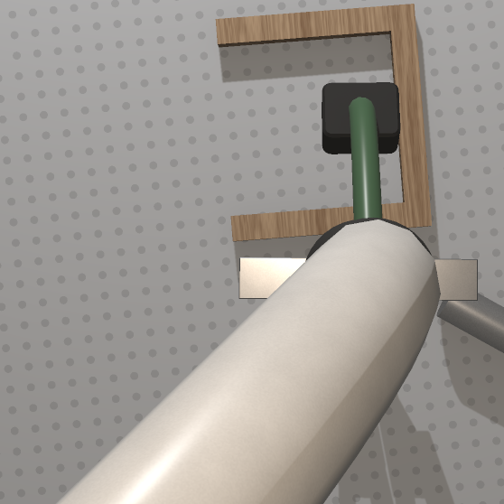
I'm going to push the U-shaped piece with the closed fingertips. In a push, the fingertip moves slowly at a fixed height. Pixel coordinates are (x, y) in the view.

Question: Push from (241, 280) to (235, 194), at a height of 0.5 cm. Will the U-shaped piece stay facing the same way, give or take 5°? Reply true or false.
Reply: false
